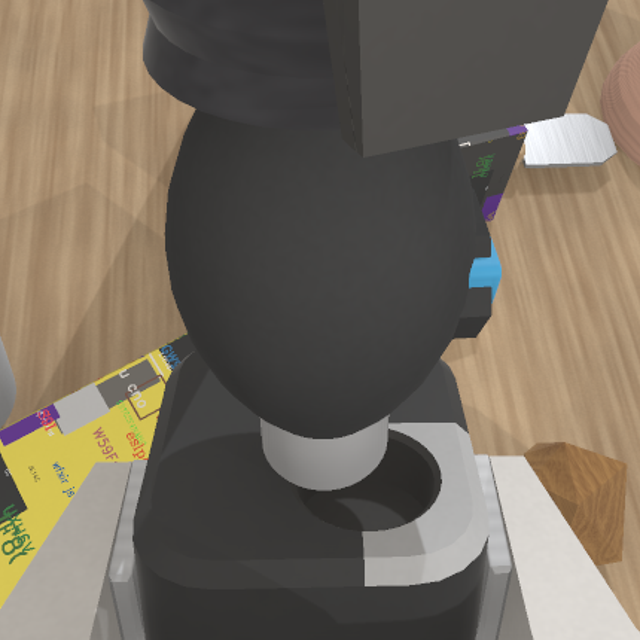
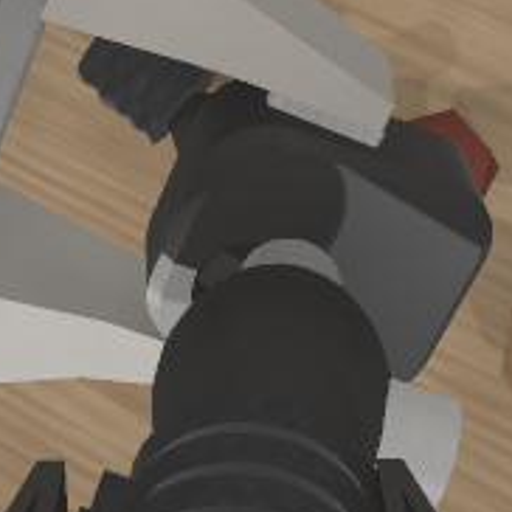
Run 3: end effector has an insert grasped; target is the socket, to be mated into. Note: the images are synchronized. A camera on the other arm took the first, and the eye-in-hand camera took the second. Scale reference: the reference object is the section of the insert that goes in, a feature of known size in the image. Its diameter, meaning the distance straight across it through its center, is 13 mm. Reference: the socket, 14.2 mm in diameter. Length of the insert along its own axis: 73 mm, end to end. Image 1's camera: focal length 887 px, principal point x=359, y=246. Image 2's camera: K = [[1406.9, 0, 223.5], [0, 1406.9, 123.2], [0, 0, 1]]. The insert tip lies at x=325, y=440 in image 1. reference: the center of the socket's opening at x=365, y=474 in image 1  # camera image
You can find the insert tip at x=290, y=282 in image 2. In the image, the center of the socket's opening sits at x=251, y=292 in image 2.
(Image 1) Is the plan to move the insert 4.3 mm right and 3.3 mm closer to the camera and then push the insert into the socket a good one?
No. Swing the insert's tail end 11 degrees farther from the camera, pivoting on its leading end. Then make that move, and push it straight in.
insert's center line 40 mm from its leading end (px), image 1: x=319, y=103
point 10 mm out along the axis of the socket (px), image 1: x=368, y=395
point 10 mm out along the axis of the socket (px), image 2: x=257, y=339
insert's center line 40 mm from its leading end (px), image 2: x=259, y=472
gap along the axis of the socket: 1.5 mm
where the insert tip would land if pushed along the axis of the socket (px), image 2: x=289, y=275
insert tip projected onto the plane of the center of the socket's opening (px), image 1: x=324, y=452
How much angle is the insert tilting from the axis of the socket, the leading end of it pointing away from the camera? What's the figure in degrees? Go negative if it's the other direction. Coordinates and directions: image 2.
6
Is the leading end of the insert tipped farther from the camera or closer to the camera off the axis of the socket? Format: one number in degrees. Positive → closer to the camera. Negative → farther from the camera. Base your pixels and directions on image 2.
-6
